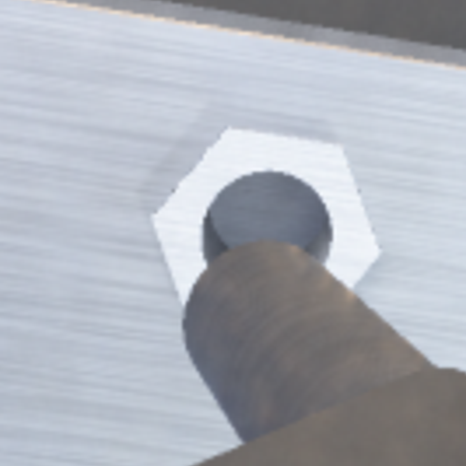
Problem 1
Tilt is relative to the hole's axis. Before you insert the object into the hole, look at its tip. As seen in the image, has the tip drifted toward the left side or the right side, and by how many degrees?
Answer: The left side, 10 degrees
